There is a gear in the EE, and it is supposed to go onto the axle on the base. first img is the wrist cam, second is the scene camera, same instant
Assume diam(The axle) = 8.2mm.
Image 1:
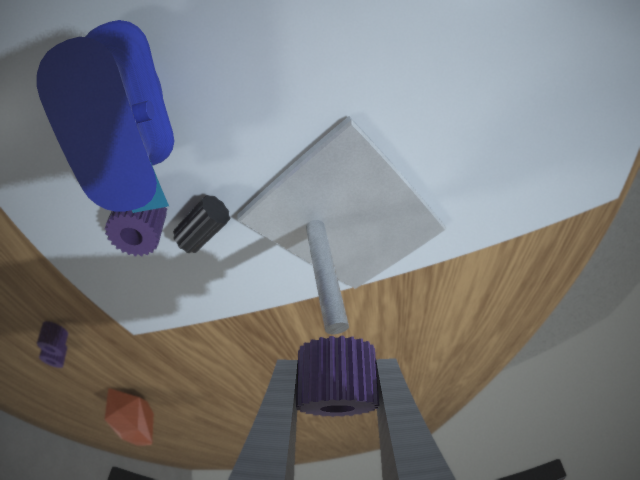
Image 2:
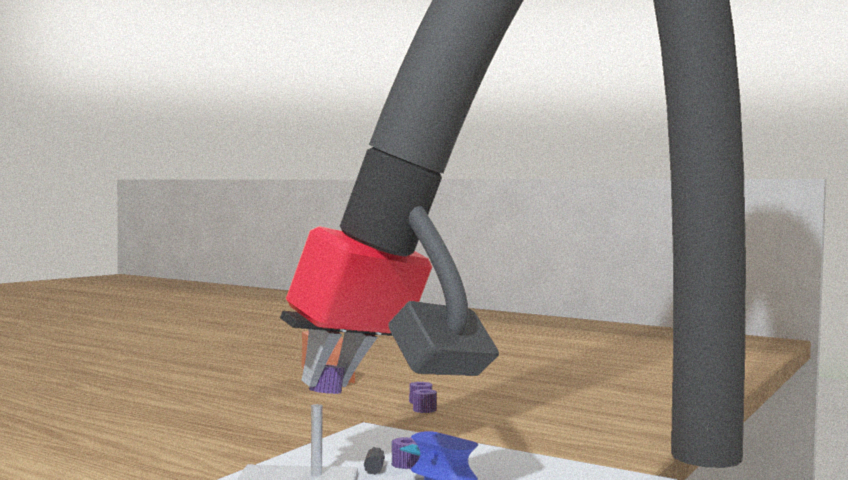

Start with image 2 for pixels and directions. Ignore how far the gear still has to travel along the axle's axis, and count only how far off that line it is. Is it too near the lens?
Yes

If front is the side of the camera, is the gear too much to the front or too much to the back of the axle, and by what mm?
Too much to the front, 3.0 mm.

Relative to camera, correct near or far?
Far

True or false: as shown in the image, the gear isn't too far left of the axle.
True

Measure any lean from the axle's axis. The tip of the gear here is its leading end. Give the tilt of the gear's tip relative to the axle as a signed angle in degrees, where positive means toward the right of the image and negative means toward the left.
-7.0°

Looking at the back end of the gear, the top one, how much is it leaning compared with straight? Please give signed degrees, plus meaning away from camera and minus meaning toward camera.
+6.8°

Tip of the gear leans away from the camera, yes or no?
No

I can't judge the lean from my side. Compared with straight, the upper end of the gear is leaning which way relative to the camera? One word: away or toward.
away
